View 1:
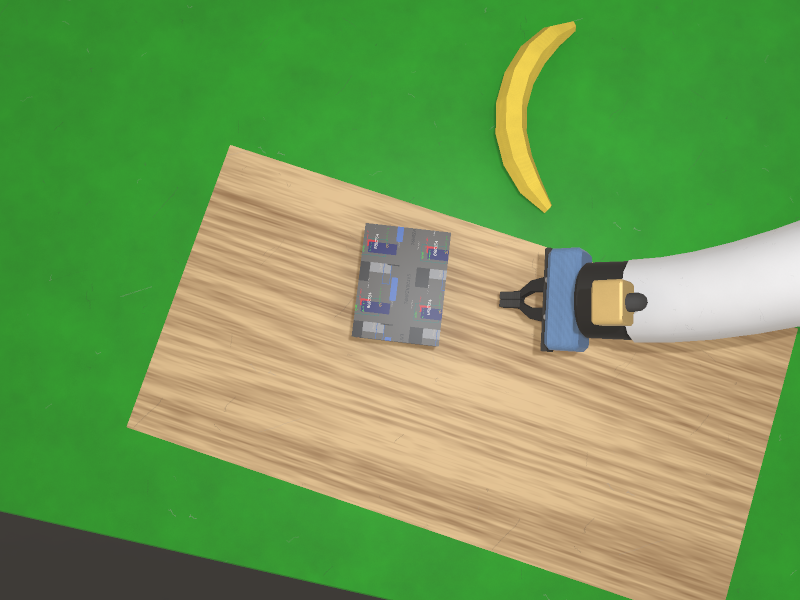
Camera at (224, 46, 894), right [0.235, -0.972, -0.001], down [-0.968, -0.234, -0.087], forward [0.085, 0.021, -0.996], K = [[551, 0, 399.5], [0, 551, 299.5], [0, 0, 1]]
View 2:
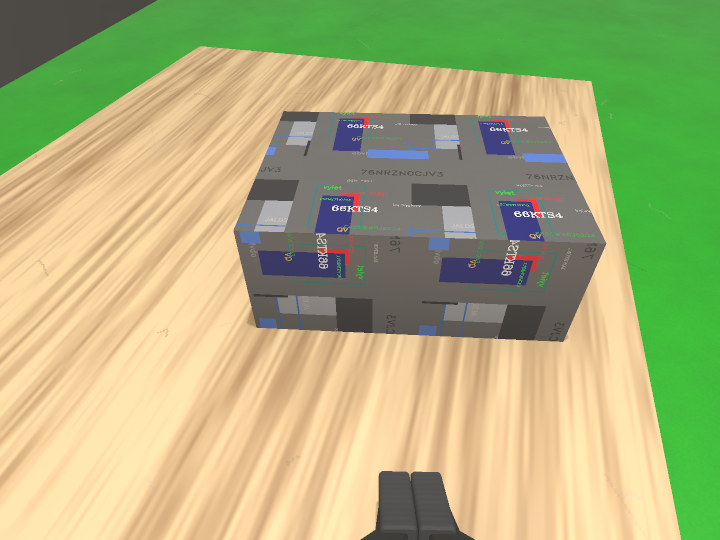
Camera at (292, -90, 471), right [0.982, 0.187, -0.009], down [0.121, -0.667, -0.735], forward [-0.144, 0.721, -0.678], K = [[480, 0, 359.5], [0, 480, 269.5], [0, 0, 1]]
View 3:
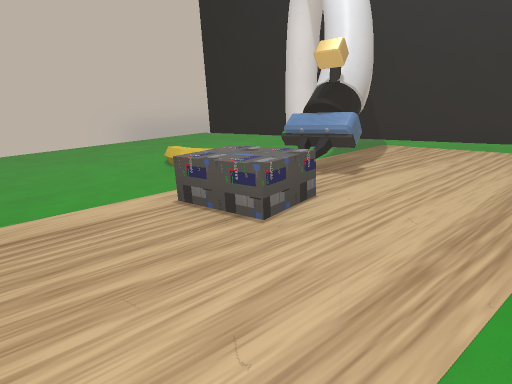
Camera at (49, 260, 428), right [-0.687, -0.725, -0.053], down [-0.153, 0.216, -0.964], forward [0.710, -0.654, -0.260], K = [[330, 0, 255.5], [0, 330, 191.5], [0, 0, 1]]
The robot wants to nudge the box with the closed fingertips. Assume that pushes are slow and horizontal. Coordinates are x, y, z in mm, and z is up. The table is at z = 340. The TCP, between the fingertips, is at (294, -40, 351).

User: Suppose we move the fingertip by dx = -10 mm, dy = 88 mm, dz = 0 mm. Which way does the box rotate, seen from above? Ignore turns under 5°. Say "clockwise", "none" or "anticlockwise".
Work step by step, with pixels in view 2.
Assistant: The push goes from (409, 494) to (410, 256).
In view 2, it goes mostly up.
The center of mass is at (409, 215). Projected to the push's height, it's at (408, 237).
The push's line passes through the center of mass.
Pushing up, through the center of mass, slides it with almost no turn.
Answer: none
